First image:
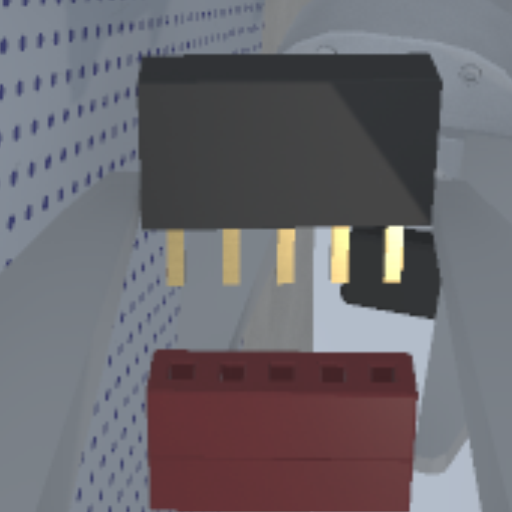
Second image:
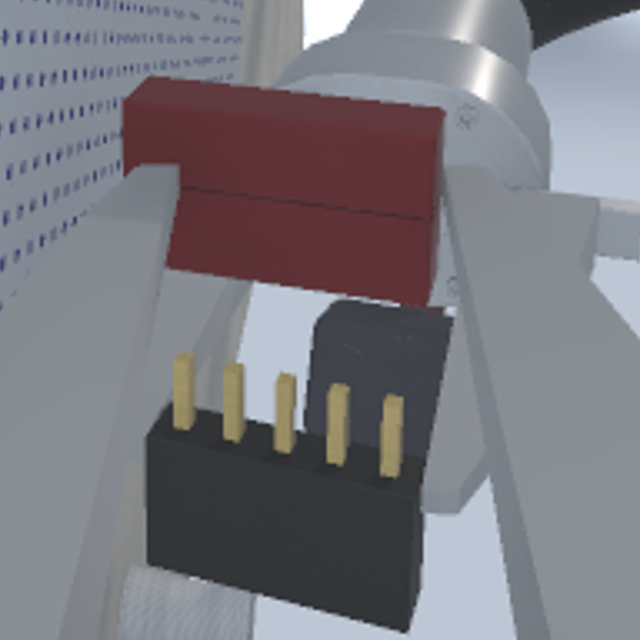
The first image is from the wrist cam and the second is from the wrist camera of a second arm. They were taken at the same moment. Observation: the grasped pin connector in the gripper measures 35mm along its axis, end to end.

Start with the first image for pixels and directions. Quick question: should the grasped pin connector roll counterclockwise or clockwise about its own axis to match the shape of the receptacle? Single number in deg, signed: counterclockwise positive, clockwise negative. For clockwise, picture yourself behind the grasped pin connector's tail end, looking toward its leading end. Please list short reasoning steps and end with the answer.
Across its leading end, its midline runs from (168, 281) to (399, 276)
Matched to the receptacle, that would run from (168, 277) to (400, 280)
So it's rolled about 4° counterclockwise
So: -4
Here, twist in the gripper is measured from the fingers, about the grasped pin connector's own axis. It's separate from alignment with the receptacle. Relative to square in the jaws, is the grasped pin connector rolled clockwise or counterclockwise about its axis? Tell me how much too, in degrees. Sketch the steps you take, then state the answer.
Across its leading end, its midline runs from (168, 281) to (399, 276)
Square in the fingers, that would run from (168, 276) to (400, 281)
So it's rolled about 4° counterclockwise
So: counterclockwise, 4°
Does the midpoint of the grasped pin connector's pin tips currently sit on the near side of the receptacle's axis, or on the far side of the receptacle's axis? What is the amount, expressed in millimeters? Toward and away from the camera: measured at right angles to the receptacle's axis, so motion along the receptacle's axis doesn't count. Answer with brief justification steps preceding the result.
Leading end at (284, 278), receptacle at (282, 371)
Gap along the axis ≈ 20.2 mm
Pushed straight in, it lands at (282, 389)
Its miss has a component of 18.1 px to the near side
Scale that way ≈ 4.45 px/mm
Offset = 18.1 / 4.45 = 4.1 mm
So: near side, 4.1 mm
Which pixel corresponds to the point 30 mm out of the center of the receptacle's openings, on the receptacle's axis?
(286, 206)
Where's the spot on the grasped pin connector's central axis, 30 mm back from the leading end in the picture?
(288, 96)
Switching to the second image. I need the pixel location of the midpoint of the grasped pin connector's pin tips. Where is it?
(285, 378)
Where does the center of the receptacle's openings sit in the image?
(280, 266)
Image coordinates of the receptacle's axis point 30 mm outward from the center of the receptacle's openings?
(277, 455)
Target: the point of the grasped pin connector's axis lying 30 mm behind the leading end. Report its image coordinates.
(283, 552)
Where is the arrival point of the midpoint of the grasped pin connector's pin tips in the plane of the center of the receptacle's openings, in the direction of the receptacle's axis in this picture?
(288, 252)
